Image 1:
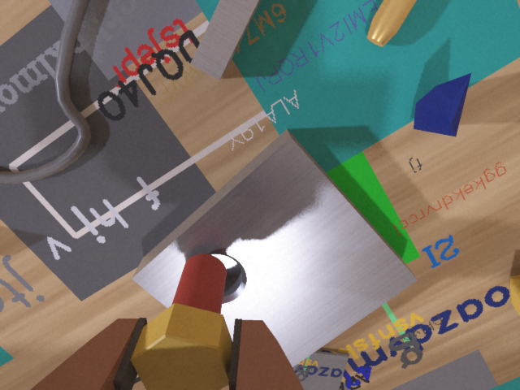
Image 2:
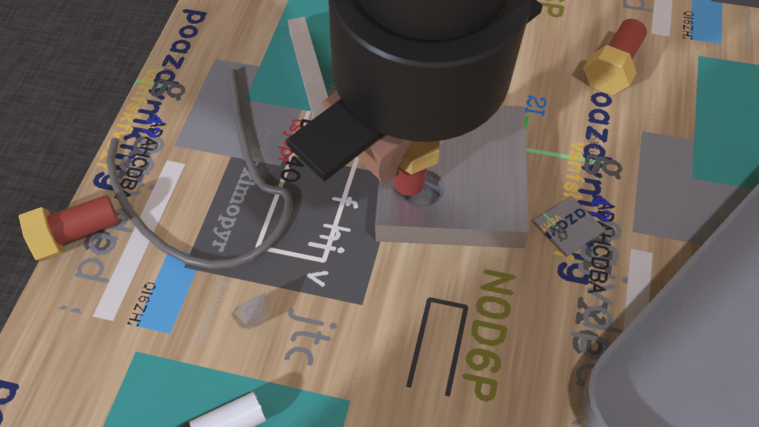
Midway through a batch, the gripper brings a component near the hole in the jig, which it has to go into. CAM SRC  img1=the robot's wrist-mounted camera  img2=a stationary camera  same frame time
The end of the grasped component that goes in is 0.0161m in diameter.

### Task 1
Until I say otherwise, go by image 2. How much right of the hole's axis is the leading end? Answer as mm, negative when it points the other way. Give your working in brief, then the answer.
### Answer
Leading end at (409, 182), hole at (422, 187)
Gap along the axis ≈ 3.2 mm
Pushed straight in, it lands at (409, 185)
Its miss has a component of 12.8 px left
Scale that way ≈ 1.93 px/mm
Offset = 12.8 / 1.93 = 6.6 mm
Answer: -6.6
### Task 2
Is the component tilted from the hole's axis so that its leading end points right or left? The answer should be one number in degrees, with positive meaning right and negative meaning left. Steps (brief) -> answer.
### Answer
Leading end at (409, 182)
30 mm back along its center line: (412, 151)
If it were straight, that would be at (409, 146)
The difference has a component of 3.2 px right
At about 2.07 px/mm, that's 3.2 / 2.07 = 1.5 mm
Its tail end leans asin(1.5 / 30) = 3° that way, so its leading end points left
Answer: -3
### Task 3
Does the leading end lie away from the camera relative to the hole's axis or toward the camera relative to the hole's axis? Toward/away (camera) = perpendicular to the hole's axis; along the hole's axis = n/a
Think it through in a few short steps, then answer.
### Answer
Image 2: leading end at (409, 182), hole at (422, 187)
Image 1: leading end at (205, 271), hole at (216, 279)
Let g be the gap along the axis, d the offset away from image 2's camera, and s the offset to the right in image 2
s ≈ -6.6 mm
In image 2 it looks 2.7 mm out along the axis: 0.57 g + 0.82 d + 0.01 s = 2.7
In image 1 it looks -2.1 mm out along the axis: 0.56 g - 0.68 d + 0.48 s = -2.1
Solving: g = 3.3 mm, d = 1.1 mm
Answer: Away
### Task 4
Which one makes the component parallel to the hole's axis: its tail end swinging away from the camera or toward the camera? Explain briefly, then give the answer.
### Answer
If it were straight, the component would be seen about 35° from end-on
It's seen about 30° from end-on
Its tail end leans 35 - 30 = 5° toward the camera, so its leading end points away from the camera
Answer: Away
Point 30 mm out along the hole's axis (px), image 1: (207, 333)
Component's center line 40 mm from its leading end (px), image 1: (184, 362)
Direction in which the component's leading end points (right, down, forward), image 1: [0.01, -0.44, 0.90]
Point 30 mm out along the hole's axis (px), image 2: (423, 152)
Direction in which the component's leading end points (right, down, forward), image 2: [-0.02, 0.47, 0.88]
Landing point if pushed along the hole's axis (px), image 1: (206, 266)
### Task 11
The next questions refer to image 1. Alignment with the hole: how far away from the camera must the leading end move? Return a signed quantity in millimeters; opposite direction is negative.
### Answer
4.6
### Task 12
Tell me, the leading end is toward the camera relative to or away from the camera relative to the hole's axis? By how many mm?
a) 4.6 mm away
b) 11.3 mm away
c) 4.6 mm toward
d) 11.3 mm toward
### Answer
c
